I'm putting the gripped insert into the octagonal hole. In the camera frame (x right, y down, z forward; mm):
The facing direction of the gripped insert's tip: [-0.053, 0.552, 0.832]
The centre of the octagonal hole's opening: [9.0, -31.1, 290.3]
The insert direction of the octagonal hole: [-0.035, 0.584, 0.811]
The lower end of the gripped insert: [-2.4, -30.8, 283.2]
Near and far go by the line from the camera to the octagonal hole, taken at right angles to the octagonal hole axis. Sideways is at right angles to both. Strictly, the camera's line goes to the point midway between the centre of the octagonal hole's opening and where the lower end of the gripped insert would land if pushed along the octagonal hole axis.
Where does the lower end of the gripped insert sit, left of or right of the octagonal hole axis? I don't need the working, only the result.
Left
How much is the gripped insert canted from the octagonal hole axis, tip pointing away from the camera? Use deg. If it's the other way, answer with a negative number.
+2
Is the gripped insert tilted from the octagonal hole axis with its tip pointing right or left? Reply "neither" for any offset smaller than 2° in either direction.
neither
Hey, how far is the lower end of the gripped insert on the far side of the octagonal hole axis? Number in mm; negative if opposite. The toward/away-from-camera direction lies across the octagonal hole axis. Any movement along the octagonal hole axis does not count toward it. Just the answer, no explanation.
-5.0
